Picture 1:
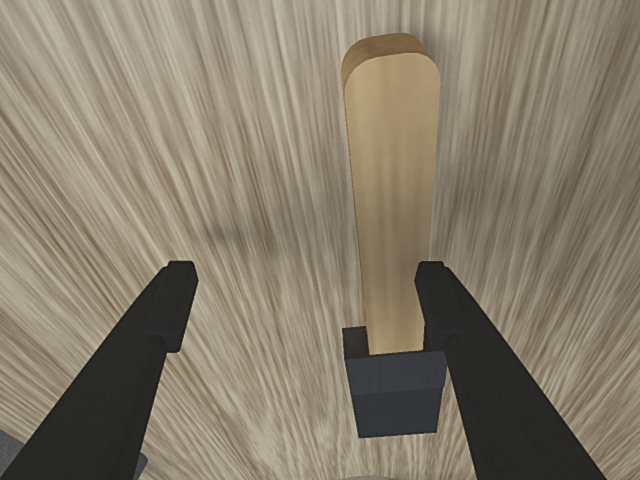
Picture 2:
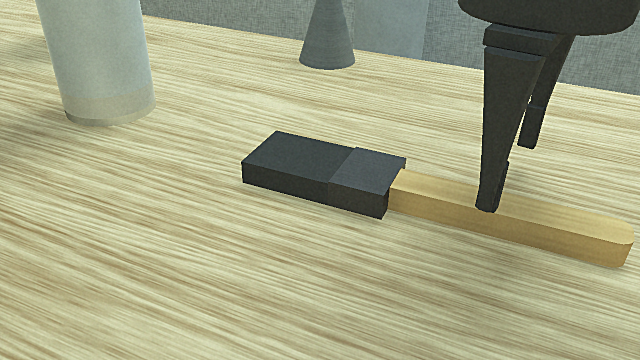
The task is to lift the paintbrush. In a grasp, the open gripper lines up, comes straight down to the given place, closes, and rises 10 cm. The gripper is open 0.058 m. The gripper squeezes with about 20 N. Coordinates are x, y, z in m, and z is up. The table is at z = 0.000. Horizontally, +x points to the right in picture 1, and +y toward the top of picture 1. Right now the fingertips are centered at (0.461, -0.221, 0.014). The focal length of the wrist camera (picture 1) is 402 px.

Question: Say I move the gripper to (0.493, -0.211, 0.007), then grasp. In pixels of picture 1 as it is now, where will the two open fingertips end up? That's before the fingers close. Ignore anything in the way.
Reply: (318, 223) and (537, 224)

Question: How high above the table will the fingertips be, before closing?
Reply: 0.007 m

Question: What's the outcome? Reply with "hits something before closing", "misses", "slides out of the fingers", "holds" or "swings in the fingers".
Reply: holds

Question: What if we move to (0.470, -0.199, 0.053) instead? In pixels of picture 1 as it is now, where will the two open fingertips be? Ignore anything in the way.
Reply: (175, 361) and (545, 359)

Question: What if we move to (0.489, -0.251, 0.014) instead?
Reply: (307, 335) and (489, 334)

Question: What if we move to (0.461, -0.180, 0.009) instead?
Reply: (161, 118) and (442, 122)
